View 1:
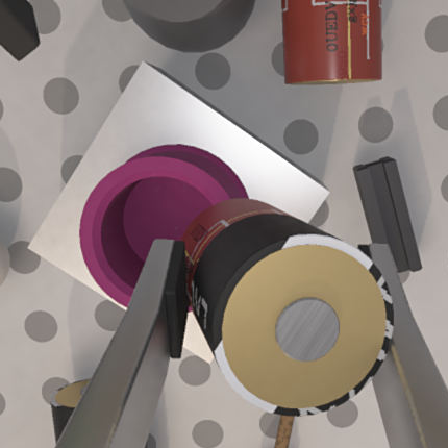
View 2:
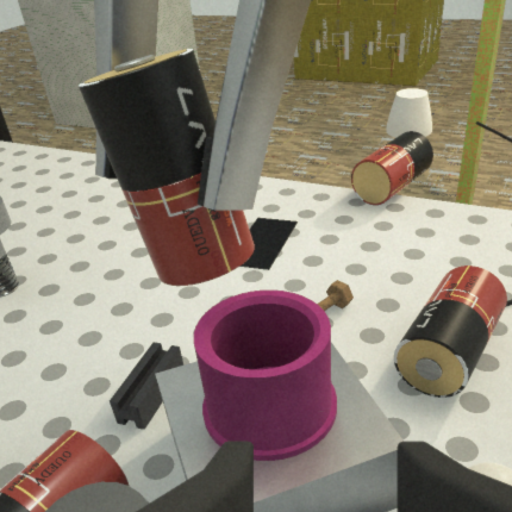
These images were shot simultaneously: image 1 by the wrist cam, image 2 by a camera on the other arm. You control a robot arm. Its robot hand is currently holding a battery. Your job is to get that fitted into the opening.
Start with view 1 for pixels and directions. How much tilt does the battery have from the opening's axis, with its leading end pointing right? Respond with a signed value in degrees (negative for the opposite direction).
-13
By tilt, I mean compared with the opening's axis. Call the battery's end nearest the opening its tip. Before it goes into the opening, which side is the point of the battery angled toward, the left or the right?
It's angled toward the left.
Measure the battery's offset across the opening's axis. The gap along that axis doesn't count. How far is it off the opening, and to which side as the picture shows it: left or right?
22.9 mm to the right
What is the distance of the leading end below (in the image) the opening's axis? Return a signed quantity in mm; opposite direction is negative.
+3.3
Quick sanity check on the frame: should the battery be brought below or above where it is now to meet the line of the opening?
Above
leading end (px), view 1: (241, 262)
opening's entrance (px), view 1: (160, 238)
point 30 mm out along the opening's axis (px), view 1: (141, 260)
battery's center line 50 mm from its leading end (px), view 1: (290, 312)
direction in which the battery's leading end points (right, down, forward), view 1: [-0.25, -0.23, 0.94]
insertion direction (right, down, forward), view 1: [-0.02, -0.24, 0.97]
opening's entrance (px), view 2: (261, 329)
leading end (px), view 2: (206, 261)
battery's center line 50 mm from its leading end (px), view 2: (150, 106)
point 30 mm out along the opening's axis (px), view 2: (253, 250)
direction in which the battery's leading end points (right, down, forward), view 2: [0.26, 0.83, 0.50]
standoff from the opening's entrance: 17.5 mm
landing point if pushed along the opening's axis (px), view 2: (213, 303)
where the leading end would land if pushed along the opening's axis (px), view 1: (243, 250)
